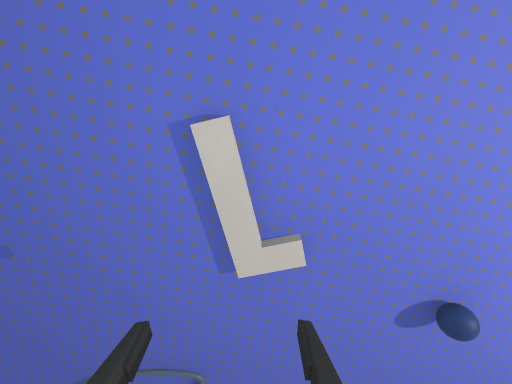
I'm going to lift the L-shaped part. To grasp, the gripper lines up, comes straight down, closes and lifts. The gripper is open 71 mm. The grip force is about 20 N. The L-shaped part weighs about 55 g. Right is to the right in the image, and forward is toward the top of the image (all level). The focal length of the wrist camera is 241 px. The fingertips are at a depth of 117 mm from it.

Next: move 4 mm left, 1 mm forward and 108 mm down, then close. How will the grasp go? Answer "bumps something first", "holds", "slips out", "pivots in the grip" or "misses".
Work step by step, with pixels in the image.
Open fingertips: (195, 220) and (273, 220)
Their height above the table: 5 mm
Way in: clear.
The fingers overlap it by 6 mm from their tips.
Width at the pads: 31 mm
Once gripped, the pads press on it about 10° from head-on.
Weight: about 55 g
Center of mass: (244, 215), 8 mm horizontally from the middle of where it's gripped
The pads can hold that.
Answer: holds

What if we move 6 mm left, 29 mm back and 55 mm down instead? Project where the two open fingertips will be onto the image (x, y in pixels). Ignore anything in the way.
(179, 289) and (275, 288)
